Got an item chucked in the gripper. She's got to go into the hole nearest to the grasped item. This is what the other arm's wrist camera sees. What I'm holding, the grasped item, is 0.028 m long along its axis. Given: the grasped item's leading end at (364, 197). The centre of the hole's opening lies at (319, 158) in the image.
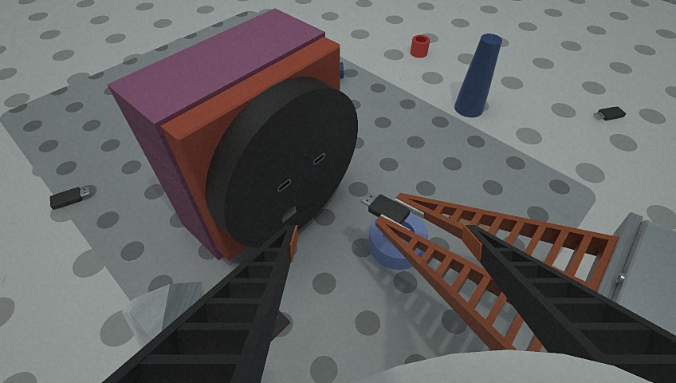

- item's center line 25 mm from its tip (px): (400, 216)
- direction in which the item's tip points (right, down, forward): [-0.78, -0.43, 0.47]
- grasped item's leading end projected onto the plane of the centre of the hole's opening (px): (319, 166)
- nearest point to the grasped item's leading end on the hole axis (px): (365, 190)

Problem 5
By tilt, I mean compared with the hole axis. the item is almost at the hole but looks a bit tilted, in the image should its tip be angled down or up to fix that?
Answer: its tip should be angled up.

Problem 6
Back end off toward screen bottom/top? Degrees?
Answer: Toward screen top, 6°

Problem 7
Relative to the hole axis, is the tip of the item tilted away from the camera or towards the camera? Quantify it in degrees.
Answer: away, 2°

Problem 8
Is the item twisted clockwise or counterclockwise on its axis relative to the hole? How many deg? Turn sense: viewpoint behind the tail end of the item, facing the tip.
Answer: Can't tell exactly from this view: probably between 17° clockwise and 17° counterclockwise. A closer look or another angle would help.

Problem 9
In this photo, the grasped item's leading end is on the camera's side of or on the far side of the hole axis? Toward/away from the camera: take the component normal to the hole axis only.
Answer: far side

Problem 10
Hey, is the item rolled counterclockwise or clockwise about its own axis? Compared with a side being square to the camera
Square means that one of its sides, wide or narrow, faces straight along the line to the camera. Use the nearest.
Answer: clockwise
